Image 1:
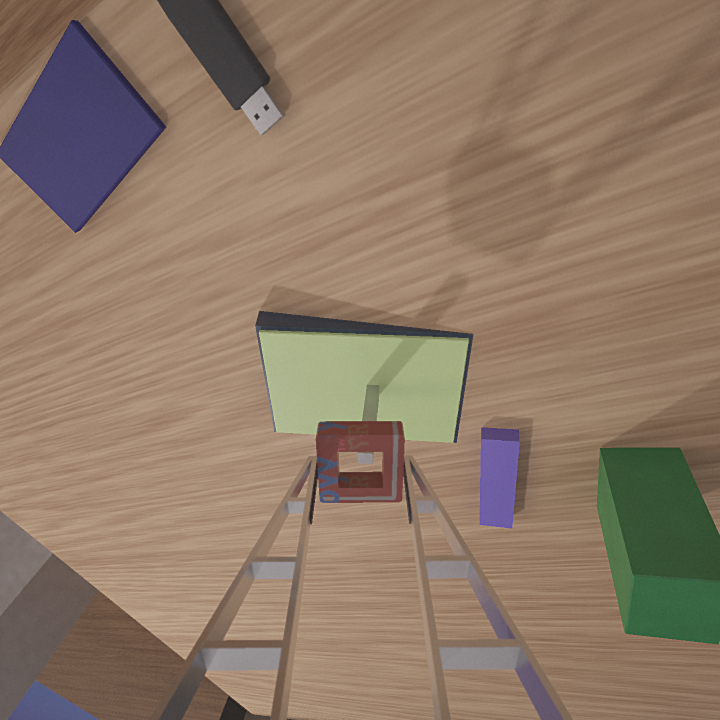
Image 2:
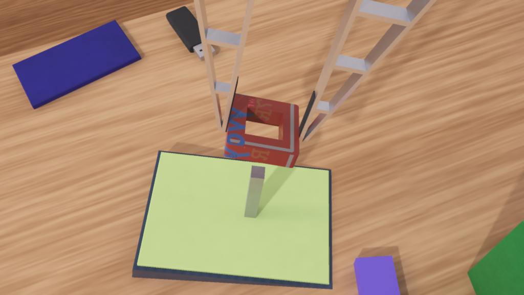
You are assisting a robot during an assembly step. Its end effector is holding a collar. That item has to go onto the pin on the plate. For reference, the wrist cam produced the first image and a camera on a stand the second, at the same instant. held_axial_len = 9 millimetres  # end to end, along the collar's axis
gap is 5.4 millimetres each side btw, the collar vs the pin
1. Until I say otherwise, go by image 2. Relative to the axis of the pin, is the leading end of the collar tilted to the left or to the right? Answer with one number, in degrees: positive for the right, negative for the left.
-4.8

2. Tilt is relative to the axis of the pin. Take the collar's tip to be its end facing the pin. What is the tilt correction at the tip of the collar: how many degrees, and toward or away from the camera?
9.9° away from the camera

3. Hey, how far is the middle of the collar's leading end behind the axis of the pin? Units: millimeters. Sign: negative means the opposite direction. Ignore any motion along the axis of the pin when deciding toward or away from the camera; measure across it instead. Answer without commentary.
13.4
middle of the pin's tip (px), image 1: (365, 458)
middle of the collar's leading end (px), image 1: (360, 454)
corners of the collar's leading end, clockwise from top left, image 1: (317, 420), (402, 420), (400, 486), (321, 486)
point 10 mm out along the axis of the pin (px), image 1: (363, 476)
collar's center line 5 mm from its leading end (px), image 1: (360, 462)
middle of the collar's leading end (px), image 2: (260, 136)
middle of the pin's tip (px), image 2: (258, 172)
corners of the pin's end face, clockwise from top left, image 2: (251, 165), (265, 166), (264, 178), (250, 177)
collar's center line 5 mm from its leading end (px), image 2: (262, 129)
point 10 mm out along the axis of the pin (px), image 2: (260, 161)
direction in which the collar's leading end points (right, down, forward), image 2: [-0.21, 0.64, 0.74]
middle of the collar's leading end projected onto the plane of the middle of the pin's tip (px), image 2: (258, 147)
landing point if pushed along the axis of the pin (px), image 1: (362, 436)

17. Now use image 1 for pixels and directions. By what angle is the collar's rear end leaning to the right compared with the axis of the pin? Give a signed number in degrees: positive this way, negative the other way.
4.7

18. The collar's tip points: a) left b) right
a
